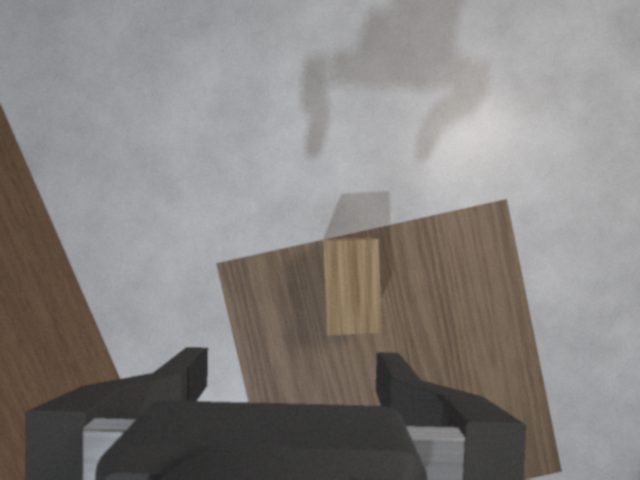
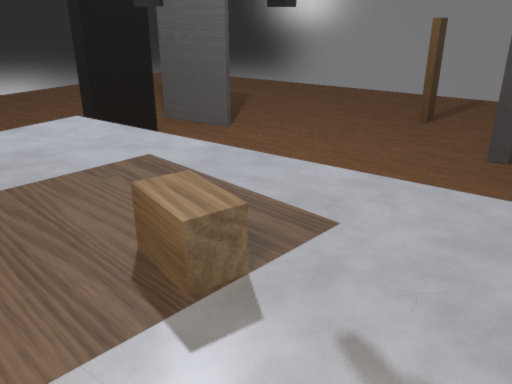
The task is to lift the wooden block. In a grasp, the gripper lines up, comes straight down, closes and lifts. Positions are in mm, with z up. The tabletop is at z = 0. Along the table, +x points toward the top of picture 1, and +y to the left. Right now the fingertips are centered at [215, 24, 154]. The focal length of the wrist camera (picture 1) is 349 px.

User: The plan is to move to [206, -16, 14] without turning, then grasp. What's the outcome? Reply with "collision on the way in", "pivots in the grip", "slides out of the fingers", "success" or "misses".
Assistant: success

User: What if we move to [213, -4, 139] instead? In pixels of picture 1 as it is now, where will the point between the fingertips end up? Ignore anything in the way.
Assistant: [349, 362]

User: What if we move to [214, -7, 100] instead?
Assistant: [347, 335]
